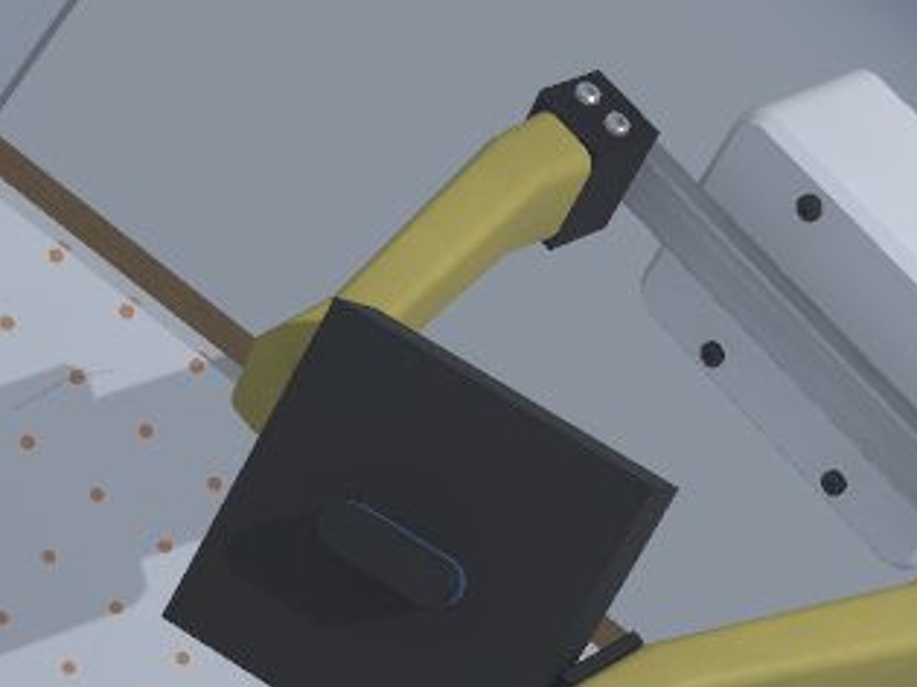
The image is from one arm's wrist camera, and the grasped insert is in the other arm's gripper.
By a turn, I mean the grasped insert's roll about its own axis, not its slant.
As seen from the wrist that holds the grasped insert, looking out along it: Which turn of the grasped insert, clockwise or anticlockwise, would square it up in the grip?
Anticlockwise
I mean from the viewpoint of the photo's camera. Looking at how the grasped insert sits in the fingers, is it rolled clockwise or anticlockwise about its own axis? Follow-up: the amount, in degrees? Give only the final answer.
16° anticlockwise
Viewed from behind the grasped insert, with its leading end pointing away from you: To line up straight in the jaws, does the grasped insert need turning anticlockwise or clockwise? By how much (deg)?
16° anticlockwise
